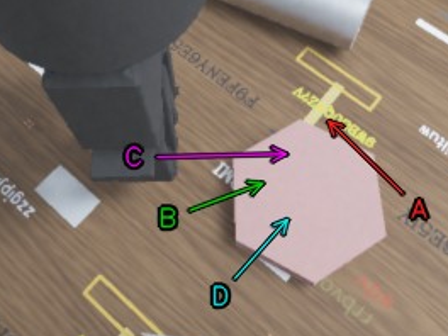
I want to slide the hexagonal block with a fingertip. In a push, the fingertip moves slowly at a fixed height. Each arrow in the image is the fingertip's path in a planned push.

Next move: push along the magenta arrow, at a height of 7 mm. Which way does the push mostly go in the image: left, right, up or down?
right

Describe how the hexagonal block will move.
It slides, and turns clockwise by about 25° (seen from above).
